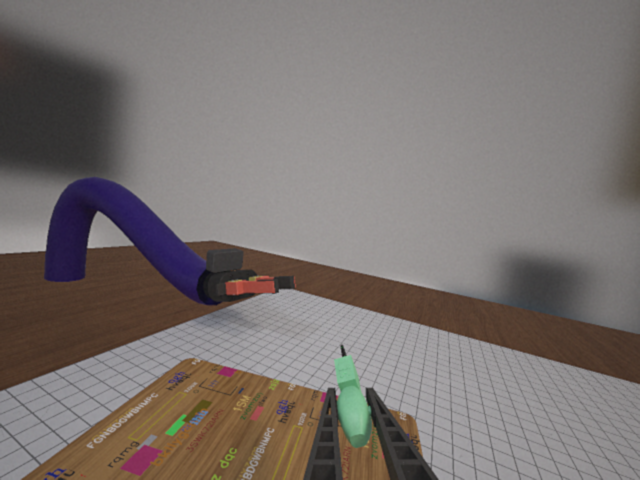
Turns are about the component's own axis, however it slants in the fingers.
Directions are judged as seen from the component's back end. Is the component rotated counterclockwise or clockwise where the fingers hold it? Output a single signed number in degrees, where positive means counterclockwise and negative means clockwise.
17.4
